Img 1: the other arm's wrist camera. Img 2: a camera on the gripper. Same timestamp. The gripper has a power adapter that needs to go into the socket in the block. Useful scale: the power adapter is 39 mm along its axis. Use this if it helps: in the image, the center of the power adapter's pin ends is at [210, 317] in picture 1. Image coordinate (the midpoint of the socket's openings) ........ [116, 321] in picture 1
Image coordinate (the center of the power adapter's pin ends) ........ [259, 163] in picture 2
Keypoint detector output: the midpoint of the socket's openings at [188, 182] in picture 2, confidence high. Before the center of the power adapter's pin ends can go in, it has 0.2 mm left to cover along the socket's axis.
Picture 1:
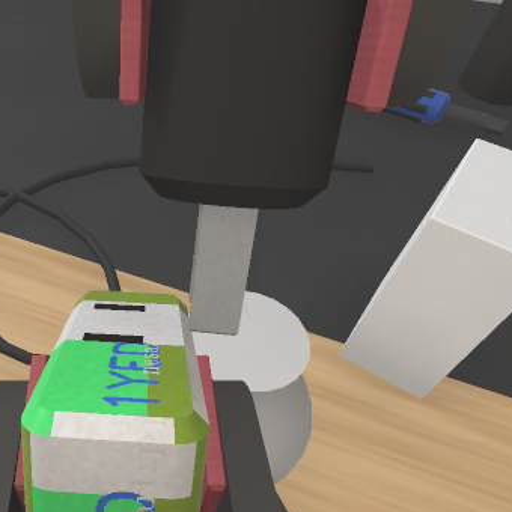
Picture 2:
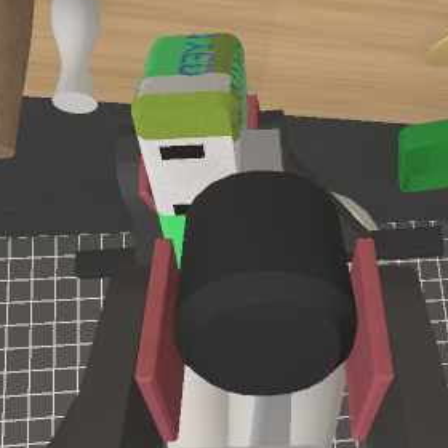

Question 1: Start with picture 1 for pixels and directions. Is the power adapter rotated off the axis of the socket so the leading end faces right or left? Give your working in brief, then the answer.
Leading end at [210, 317]
30 mm back along its center line: [244, 74]
If it were straight, that would be at [237, 74]
The difference has a component of 7.0 px right
At about 8.65 px/mm, that's 7.0 / 8.65 = 0.8 mm
Its rear end leans asin(0.8 / 30) = 2° that way, so its leading end points left
So: left
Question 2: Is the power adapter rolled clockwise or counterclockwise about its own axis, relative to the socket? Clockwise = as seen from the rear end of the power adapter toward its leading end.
clockwise
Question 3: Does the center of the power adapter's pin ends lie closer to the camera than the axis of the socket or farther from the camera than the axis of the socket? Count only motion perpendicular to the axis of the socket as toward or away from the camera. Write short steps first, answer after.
Picture 1: leading end at [210, 317], socket at [116, 321]
Picture 2: leading end at [259, 163], socket at [188, 182]
Let g be the gap along the axis, d the offset away from picture 1's camera, and s the offset to the right in picture 1
s ≈ 12.9 mm
In picture 1 it looks 1.1 mm out along the axis: 0.94 g + 0.33 d - 0.03 s = 1.1
In picture 2 it looks -5.3 mm out along the axis: 0.62 g - 0.76 d - 0.19 s = -5.3
Solving: g = 0.2 mm, d = 3.9 mm
So: farther
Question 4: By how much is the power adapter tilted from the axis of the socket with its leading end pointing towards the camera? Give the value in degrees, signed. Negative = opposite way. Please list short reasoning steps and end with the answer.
If it were straight, the power adapter would be seen about 72° from end-on
It's seen about 72° from end-on
Its rear end leans 72 - 72 = 0°
So: 0
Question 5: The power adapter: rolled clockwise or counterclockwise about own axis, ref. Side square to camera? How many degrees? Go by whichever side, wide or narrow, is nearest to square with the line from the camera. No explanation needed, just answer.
5 degrees counterclockwise
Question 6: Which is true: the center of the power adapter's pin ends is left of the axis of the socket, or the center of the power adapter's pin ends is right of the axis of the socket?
right
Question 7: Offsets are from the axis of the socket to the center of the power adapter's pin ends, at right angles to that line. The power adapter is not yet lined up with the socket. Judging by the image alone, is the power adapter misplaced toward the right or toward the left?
Toward the right
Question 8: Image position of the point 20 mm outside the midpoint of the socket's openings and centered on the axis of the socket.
[121, 164]
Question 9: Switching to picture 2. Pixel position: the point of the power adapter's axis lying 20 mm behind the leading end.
[262, 243]
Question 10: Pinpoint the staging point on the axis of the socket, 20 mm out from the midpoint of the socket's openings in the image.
[175, 262]
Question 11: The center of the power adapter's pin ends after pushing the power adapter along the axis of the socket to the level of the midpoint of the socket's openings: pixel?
[259, 163]
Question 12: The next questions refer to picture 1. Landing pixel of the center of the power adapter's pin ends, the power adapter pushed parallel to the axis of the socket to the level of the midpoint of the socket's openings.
[210, 318]
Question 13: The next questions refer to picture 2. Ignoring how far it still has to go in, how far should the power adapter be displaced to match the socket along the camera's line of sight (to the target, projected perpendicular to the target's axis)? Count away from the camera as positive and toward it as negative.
+5.7 mm
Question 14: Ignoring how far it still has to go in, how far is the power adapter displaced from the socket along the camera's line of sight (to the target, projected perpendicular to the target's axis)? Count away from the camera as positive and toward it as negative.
-5.7 mm
